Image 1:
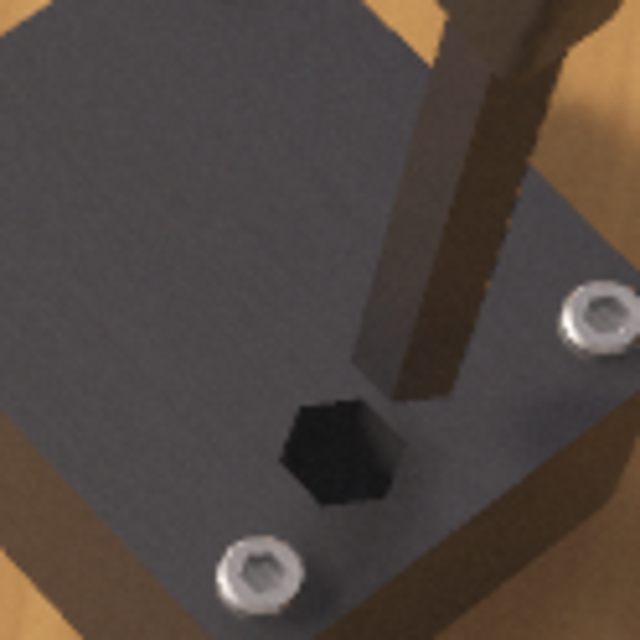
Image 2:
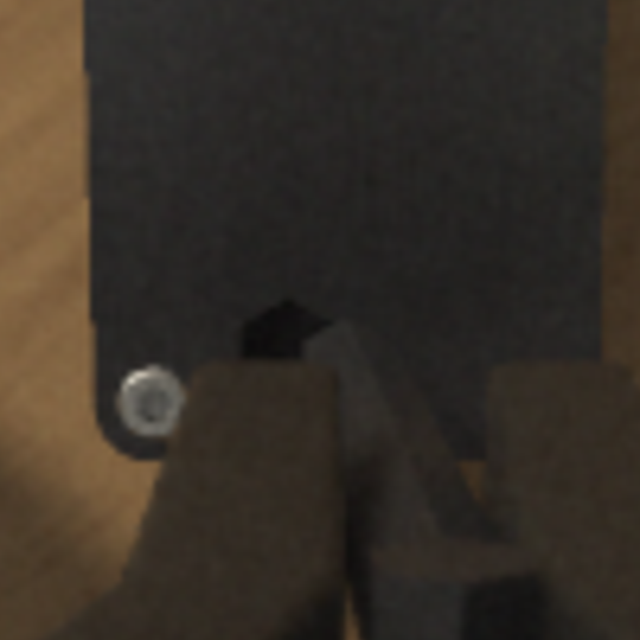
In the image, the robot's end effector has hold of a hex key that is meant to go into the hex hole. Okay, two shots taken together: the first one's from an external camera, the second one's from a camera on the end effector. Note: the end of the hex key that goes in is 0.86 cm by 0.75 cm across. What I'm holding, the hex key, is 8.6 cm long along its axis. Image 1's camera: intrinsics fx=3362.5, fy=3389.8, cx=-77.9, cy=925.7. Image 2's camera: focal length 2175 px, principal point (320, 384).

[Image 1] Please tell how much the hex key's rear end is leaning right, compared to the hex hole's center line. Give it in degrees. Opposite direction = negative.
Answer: 1
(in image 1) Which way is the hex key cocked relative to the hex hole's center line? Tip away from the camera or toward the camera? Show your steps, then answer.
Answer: Tip at (407, 359)
20 mm back along its center line: (460, 189)
If it were straight, that would be at (452, 200)
The difference has a component of 12.8 px away from the camera
At about 13.07 px/mm, that's 12.8 / 13.07 = 1.0 mm
Its rear end leans asin(1.0 / 20) = 3° that way, so its tip points toward the camera
Answer: toward
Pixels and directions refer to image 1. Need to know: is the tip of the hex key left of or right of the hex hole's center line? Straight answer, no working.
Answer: right
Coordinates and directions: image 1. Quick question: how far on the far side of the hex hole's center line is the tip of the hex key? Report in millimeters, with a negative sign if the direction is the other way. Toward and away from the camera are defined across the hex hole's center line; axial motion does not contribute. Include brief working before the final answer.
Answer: Tip at (407, 359), hex hole at (342, 452)
Gap along the axis ≈ 7.5 mm
Pushed straight in, it lands at (393, 412)
Its miss has a component of 50.7 px away from the camera
Scale that way ≈ 12.11 px/mm
Offset = 50.7 / 12.11 = 4.2 mm
Answer: 4.2
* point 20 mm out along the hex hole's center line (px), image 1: (380, 304)
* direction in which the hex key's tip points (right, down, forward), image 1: [-0.04, 0.40, 0.92]
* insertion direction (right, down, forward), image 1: [-0.01, 0.36, 0.93]
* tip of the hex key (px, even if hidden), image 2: (347, 366)
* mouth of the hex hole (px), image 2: (288, 352)
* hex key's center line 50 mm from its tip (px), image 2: (396, 499)
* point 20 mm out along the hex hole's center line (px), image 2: (284, 396)
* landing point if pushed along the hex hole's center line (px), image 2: (346, 350)
